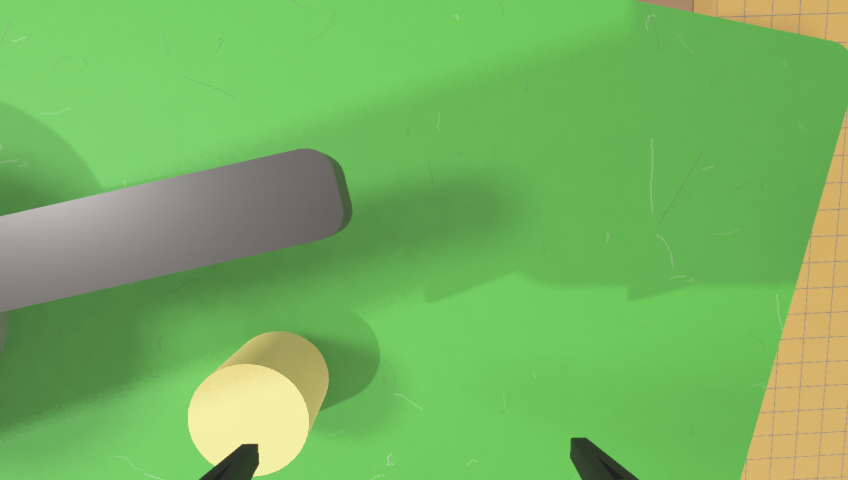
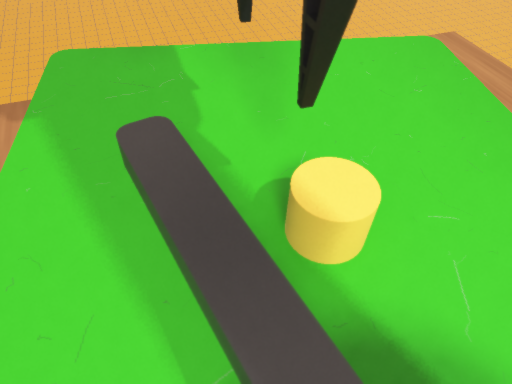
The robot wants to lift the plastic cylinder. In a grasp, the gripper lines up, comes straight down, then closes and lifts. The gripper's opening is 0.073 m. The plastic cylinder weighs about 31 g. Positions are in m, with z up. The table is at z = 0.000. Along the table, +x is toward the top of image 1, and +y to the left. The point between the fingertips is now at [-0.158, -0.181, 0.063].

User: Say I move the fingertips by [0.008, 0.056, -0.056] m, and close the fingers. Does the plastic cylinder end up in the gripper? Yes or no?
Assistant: No

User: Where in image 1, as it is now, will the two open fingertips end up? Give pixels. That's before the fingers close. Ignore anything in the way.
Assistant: [164, 335] and [363, 332]

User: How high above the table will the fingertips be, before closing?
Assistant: 0.007 m
